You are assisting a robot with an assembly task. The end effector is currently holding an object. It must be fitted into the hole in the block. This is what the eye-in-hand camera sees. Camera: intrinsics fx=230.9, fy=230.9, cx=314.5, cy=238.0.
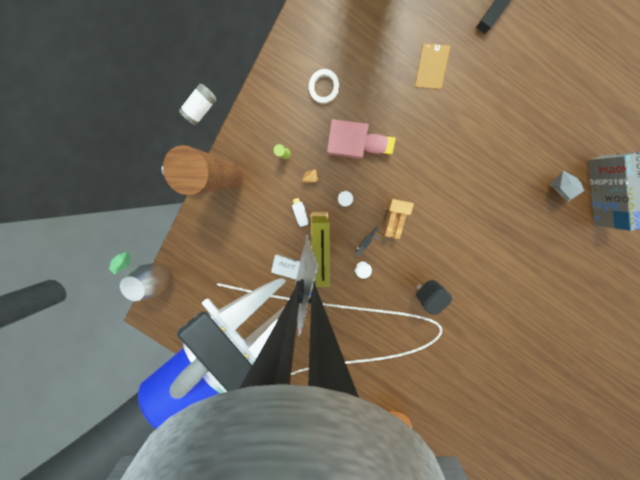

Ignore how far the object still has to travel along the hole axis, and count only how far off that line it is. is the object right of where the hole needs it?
no

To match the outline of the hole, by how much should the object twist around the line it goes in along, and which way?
Anticlockwise, 15°.

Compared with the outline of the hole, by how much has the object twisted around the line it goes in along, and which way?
Clockwise, 15°.

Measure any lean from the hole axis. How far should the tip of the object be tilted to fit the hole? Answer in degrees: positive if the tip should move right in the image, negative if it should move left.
+6°

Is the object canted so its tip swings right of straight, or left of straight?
Left

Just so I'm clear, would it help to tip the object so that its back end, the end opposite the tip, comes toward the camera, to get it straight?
Yes

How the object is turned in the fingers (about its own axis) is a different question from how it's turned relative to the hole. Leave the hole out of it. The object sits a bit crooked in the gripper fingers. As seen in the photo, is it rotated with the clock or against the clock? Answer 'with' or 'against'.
with

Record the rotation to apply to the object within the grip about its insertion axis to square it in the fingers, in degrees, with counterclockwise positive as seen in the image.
+14°

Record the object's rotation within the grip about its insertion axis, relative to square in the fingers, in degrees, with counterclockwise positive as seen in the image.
-14°

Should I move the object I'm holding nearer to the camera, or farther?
I should move it nearer.

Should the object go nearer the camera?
Yes

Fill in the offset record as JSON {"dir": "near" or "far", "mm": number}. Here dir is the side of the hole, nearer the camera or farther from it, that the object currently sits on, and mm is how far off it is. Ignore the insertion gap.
{"dir": "far", "mm": 3}
